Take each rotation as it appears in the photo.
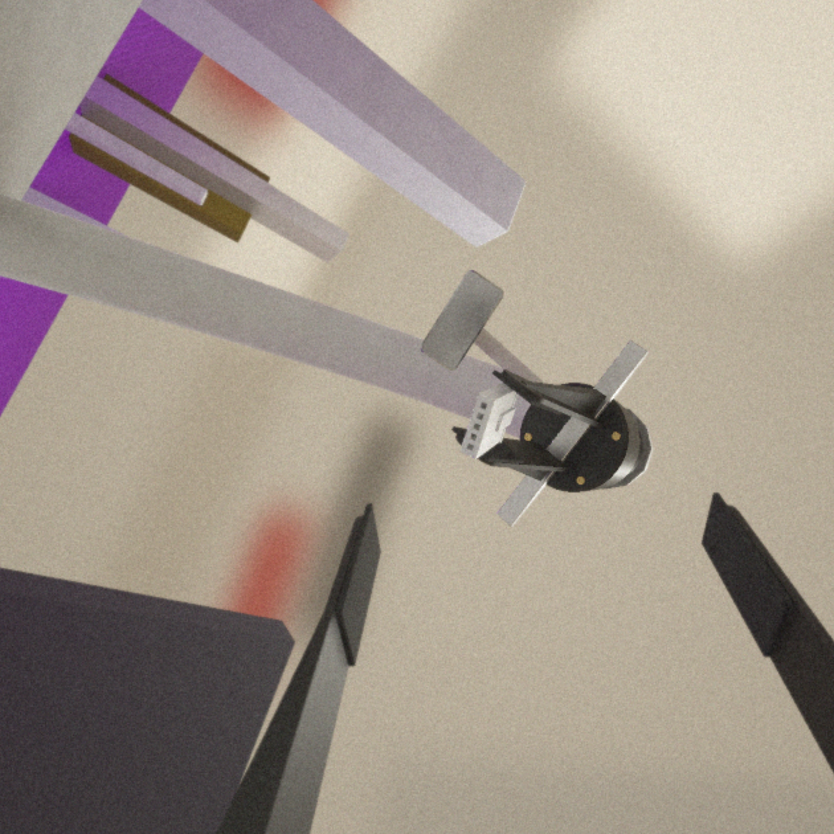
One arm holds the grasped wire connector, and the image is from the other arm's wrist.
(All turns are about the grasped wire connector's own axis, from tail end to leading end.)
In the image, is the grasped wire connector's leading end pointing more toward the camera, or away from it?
toward
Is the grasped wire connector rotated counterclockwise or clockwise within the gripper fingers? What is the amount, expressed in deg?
15 degrees counterclockwise
